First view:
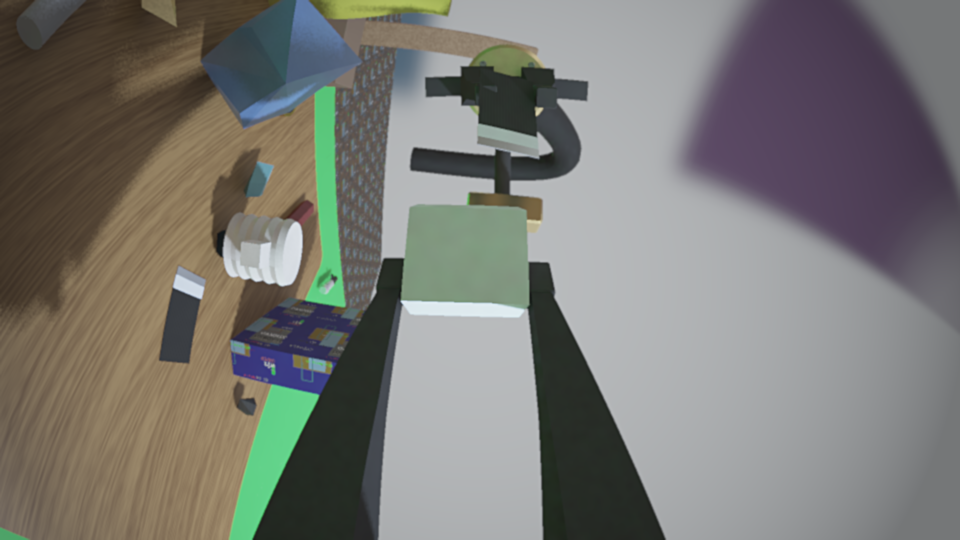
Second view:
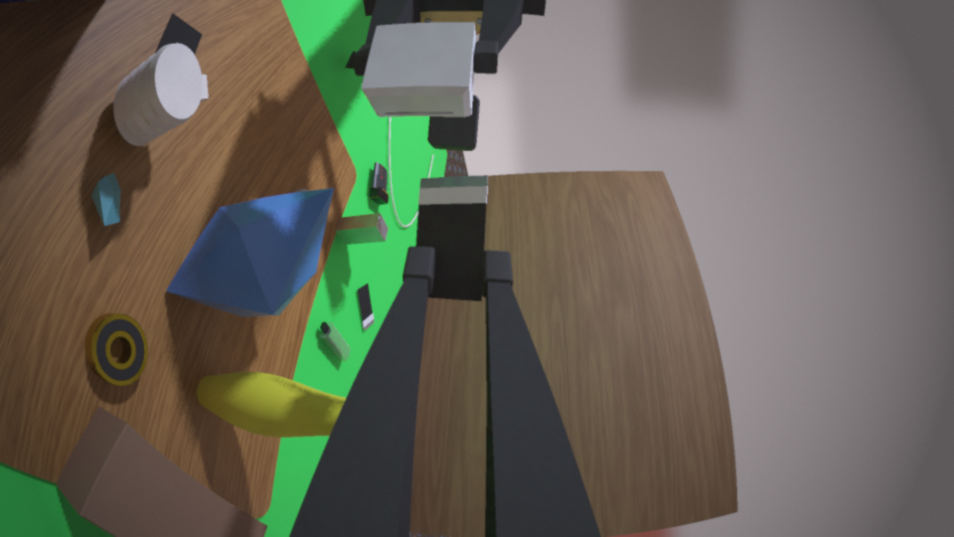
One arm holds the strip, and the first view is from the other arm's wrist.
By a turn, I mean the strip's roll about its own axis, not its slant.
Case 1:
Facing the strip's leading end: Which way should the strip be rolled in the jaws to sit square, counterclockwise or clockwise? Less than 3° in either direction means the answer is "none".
Counterclockwise
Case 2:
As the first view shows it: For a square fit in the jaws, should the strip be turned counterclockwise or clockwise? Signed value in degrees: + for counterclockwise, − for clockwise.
19.2
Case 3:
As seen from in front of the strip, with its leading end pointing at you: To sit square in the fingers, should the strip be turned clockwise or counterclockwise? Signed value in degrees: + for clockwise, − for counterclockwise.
-19.2
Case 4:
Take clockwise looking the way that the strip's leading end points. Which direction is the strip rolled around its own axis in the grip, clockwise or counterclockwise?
Counterclockwise
